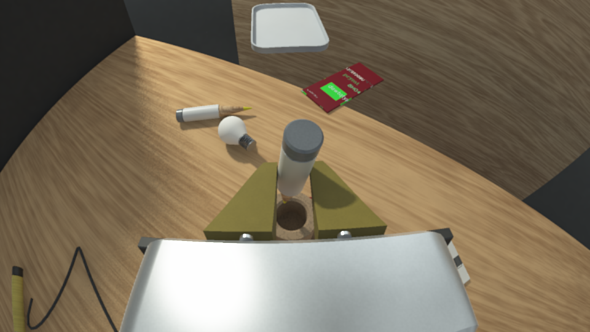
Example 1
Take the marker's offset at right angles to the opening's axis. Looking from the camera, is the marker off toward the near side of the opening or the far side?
Far side
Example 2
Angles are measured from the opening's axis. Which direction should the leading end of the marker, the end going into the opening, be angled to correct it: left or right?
right
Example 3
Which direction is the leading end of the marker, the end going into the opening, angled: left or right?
left
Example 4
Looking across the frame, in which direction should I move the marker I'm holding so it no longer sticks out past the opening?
To the right.
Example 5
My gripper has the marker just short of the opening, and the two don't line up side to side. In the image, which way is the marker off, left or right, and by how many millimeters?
Left, 5.5 mm
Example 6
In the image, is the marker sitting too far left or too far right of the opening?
Left
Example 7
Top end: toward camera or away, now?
toward
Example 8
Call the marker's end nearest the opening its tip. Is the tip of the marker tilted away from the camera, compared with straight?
Yes
